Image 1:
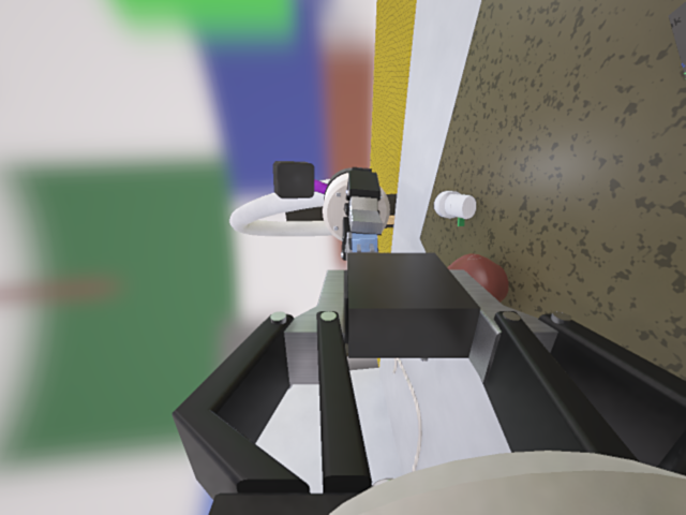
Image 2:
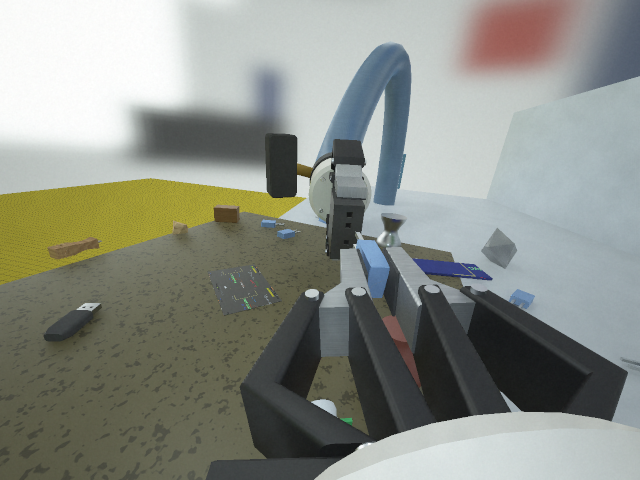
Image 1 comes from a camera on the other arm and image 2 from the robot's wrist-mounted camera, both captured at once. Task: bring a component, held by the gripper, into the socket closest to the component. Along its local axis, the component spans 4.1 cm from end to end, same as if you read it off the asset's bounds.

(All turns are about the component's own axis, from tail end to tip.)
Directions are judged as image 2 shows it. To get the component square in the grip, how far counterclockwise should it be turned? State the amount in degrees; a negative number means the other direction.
8
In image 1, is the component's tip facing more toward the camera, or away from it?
toward
